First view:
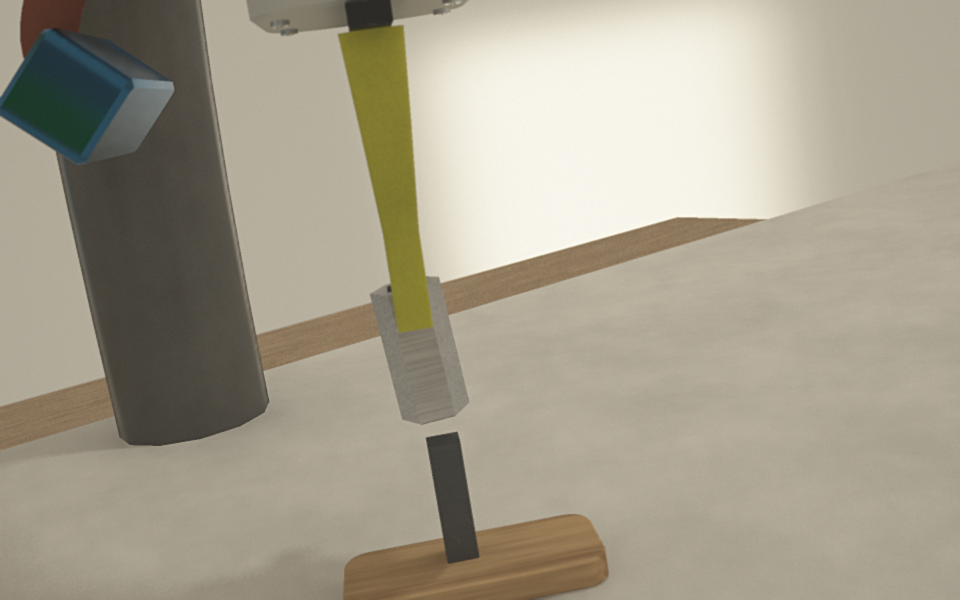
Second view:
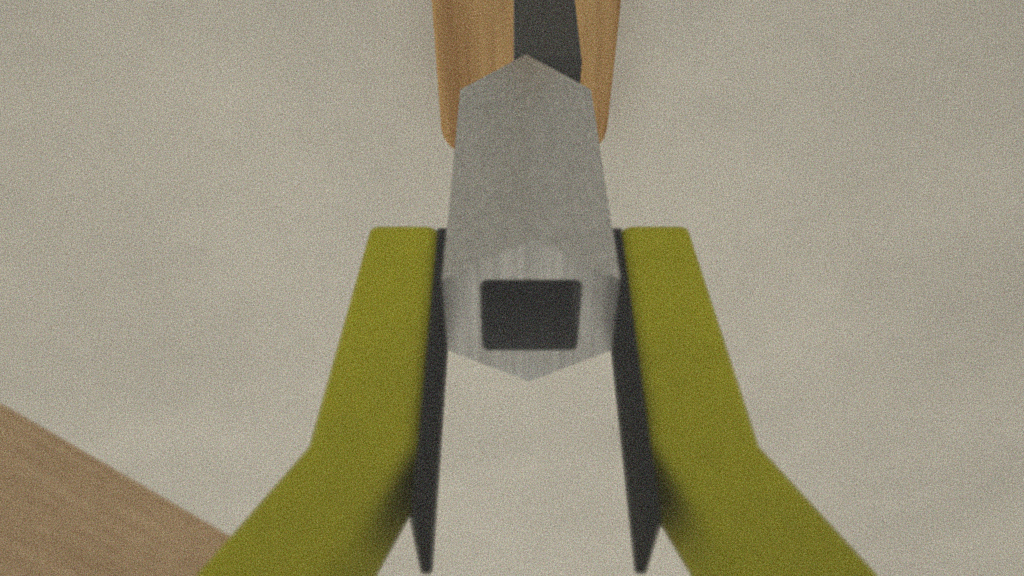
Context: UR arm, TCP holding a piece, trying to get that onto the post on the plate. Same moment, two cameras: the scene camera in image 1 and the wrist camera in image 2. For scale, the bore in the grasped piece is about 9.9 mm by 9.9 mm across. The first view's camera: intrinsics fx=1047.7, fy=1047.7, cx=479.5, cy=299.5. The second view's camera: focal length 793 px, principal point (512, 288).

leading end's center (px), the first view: (436, 411)
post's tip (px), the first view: (442, 439)
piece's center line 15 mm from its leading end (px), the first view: (423, 361)
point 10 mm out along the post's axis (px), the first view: (437, 406)
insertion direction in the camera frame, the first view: [0.15, 0.97, 0.20]
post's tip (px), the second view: (546, 86)
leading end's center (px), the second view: (525, 121)
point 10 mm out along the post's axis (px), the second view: (549, 127)
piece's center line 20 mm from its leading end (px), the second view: (527, 211)
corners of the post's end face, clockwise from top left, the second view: (513, 56), (582, 56), (578, 114), (513, 114)
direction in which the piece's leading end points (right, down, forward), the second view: [0.00, -0.67, 0.74]
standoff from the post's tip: 0.0095 m
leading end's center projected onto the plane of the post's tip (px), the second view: (524, 82)
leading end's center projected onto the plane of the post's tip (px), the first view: (441, 443)

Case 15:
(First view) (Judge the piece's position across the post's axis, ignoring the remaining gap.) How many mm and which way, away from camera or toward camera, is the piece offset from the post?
3.2 mm toward the camera.

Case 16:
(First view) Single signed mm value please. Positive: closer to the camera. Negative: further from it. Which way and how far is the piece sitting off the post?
3.2

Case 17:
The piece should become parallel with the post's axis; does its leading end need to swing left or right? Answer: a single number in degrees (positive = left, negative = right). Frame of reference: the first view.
+4

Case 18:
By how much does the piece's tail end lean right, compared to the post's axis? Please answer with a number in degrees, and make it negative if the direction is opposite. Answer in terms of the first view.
-4
